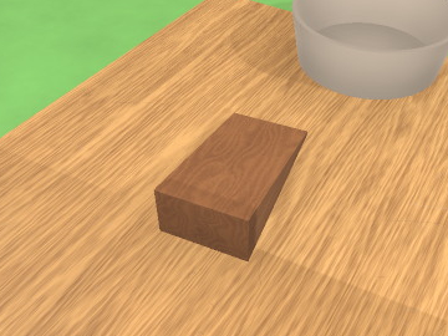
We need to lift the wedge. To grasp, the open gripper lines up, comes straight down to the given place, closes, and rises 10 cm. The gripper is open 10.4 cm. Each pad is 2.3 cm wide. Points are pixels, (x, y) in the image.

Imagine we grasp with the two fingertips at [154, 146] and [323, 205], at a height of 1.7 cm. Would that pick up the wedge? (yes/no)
yes
